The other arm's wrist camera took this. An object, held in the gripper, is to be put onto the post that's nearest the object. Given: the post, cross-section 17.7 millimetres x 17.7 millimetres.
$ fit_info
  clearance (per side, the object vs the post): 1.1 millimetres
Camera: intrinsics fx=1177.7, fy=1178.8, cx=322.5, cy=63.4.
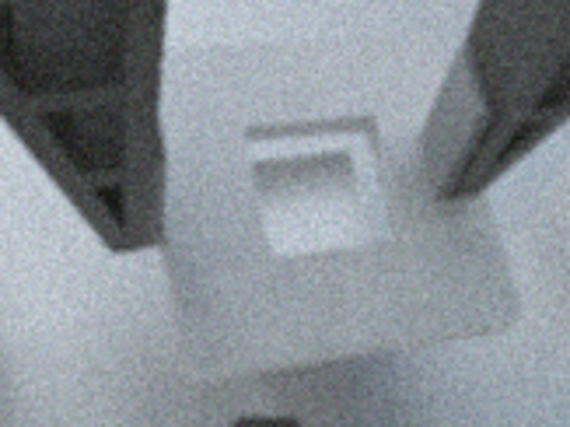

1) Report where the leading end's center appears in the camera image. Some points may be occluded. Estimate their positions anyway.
[317, 197]

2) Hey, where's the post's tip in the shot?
[305, 207]

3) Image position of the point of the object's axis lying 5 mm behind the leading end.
[325, 182]

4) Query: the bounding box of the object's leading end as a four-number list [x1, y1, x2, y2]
[129, 49, 513, 383]

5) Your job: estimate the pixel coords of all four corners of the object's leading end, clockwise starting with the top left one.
[129, 69], [424, 49], [513, 332], [183, 383]

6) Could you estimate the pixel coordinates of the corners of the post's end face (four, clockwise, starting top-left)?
[235, 164], [348, 149], [376, 252], [258, 271]

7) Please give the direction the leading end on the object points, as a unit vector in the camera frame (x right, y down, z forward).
[-0.24, 0.53, 0.81]

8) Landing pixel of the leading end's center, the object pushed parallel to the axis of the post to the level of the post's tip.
[312, 216]

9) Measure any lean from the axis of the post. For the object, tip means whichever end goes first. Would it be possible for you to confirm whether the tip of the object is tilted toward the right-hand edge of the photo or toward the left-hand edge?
It is tilted toward the left-hand edge.

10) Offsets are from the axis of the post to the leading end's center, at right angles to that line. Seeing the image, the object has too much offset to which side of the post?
The right

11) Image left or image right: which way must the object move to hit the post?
Image left

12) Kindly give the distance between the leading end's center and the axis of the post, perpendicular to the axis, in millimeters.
1.7 mm
